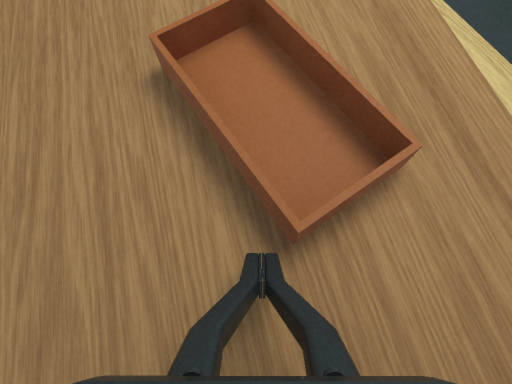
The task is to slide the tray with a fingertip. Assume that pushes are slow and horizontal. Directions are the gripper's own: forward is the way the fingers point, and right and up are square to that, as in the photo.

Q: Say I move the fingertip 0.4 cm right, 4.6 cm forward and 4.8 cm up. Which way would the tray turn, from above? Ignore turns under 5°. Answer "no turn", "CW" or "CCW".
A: CCW

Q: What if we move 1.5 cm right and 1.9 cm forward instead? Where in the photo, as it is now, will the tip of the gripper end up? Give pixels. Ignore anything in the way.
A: (288, 239)
